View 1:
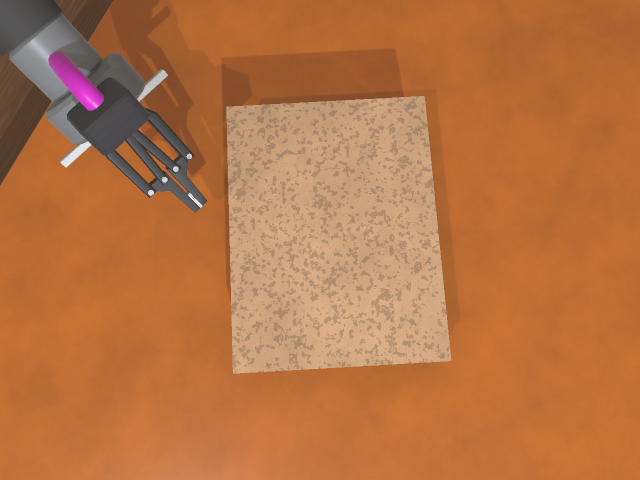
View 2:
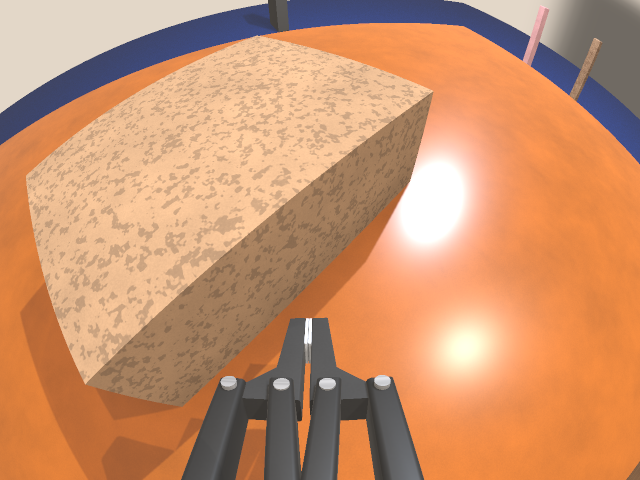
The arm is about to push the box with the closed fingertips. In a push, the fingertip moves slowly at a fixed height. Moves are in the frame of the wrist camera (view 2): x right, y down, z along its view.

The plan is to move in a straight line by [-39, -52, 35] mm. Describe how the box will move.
It slides along with almost no turn.

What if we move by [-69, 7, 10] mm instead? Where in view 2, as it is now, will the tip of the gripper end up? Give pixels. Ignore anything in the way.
[164, 327]

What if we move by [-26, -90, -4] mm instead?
[245, 103]

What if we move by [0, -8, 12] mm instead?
[310, 301]

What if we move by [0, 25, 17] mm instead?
[311, 367]
